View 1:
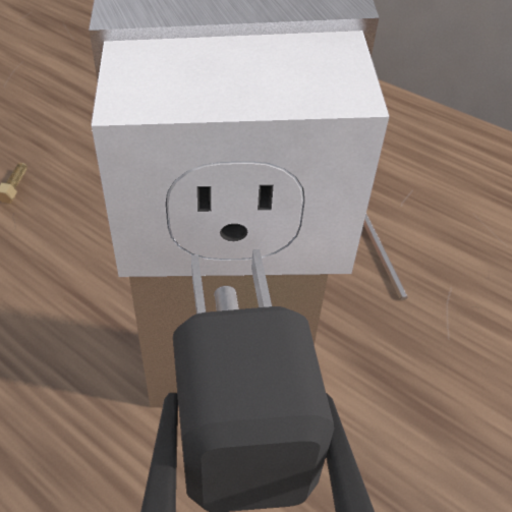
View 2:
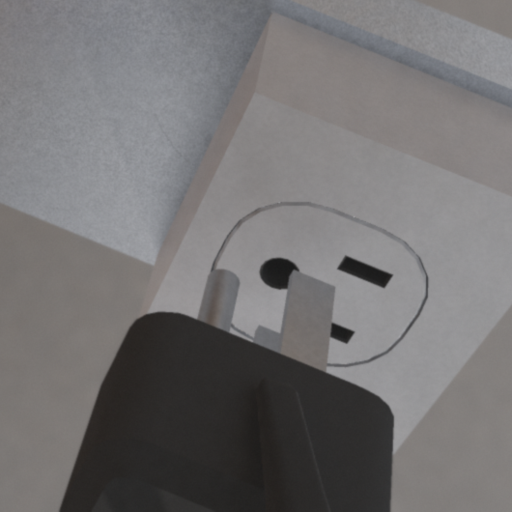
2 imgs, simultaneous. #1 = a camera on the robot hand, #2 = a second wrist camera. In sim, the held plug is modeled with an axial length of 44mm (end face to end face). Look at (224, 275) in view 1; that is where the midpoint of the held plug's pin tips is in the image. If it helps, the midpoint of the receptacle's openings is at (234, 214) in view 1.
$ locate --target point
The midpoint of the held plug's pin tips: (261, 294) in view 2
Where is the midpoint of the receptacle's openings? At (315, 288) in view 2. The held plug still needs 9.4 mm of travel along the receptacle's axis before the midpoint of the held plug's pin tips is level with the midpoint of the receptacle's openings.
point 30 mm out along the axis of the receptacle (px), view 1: (241, 335)
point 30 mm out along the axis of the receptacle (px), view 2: (303, 432)
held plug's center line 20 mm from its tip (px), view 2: (241, 400)
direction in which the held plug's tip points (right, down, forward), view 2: [0.26, -0.60, 0.76]
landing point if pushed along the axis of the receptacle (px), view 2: (267, 255)
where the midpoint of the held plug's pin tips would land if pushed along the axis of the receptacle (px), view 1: (223, 241)

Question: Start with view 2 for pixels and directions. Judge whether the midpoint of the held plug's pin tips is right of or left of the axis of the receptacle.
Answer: left

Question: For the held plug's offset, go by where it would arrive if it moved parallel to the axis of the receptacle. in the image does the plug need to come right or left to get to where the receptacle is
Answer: right

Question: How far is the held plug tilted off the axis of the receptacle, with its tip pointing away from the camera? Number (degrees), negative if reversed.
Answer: -5

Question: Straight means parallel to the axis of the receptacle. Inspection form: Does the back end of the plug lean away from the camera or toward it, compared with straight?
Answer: The back end leans 5° away from the camera.

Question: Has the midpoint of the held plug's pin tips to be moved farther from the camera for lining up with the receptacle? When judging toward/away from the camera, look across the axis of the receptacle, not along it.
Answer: yes

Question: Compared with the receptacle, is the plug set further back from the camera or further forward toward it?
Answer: Further forward

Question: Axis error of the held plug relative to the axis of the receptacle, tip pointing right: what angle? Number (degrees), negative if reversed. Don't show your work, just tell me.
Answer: 2

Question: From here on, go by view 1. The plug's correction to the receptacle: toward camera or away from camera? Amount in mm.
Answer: Toward camera, 8.8 mm.

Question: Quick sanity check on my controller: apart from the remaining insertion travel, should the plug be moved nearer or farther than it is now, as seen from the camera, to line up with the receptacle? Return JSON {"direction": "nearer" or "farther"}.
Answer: {"direction": "nearer"}

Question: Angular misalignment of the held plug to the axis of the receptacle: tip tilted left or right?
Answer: left

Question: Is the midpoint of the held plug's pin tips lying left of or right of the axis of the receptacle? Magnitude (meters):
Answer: 0.0027 m left

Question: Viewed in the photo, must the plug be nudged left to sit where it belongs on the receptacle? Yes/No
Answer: No
